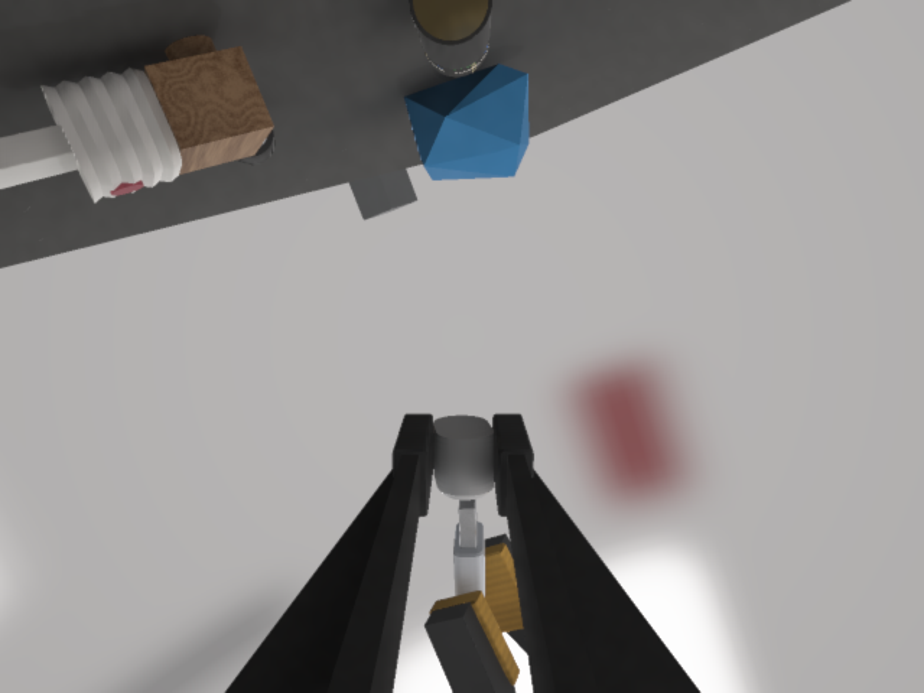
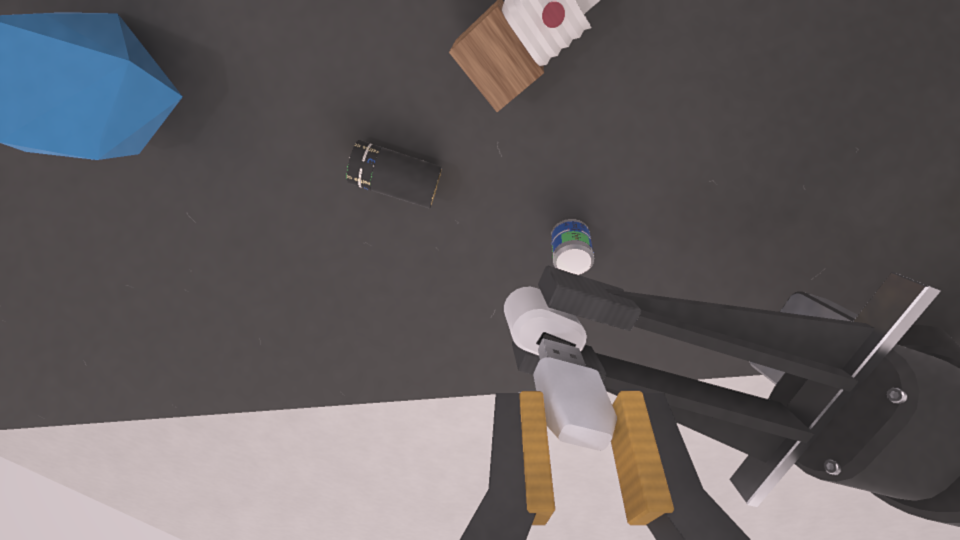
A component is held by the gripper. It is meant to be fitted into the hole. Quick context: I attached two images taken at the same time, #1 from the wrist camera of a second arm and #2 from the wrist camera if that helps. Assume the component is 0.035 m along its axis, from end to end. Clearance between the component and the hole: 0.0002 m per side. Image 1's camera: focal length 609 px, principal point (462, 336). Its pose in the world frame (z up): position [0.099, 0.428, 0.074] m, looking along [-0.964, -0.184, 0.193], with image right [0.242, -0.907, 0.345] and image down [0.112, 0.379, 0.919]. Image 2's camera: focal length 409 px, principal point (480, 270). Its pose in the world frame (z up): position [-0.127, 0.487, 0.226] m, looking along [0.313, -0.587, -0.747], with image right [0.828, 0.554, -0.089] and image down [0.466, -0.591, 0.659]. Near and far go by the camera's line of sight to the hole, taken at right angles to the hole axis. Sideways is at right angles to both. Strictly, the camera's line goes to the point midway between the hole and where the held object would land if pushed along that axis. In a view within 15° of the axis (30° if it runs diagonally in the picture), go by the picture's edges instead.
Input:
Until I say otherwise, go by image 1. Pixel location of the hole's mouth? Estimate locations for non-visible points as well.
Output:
(467, 488)

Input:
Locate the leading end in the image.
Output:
(467, 497)

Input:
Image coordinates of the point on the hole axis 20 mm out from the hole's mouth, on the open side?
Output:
(468, 557)

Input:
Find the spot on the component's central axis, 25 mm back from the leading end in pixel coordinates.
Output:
(470, 578)

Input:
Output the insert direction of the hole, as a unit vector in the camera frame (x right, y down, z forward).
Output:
[-0.01, -0.99, -0.12]

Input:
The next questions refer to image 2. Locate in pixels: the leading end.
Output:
(558, 348)

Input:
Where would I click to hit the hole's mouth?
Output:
(556, 344)

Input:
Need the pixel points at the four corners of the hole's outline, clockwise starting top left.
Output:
(543, 331), (577, 344), (568, 356), (535, 343)

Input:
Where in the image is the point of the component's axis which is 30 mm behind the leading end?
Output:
(580, 422)

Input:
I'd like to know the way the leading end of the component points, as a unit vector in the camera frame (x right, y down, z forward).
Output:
[0.00, -0.41, 0.91]

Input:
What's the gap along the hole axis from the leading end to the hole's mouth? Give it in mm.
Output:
3 mm

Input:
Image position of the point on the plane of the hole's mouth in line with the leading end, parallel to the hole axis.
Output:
(555, 343)

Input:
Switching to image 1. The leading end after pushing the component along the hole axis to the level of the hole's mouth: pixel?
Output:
(467, 488)

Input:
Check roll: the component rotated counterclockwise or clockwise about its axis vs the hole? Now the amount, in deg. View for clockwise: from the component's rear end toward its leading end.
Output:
counterclockwise, 10°

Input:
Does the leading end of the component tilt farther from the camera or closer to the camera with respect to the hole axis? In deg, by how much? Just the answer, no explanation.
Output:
closer, 6°

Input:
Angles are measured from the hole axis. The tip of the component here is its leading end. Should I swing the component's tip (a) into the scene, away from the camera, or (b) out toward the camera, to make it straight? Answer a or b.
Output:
a

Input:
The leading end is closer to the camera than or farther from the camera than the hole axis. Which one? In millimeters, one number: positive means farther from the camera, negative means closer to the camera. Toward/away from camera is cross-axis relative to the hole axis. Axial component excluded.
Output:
0

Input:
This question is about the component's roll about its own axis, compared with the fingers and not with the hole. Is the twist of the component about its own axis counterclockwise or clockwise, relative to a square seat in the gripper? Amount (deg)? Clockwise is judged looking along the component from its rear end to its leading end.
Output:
clockwise, 17°

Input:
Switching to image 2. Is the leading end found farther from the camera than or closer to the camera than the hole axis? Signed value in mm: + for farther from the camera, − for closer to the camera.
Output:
0

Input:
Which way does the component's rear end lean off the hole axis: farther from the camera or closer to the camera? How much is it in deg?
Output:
closer, 3°
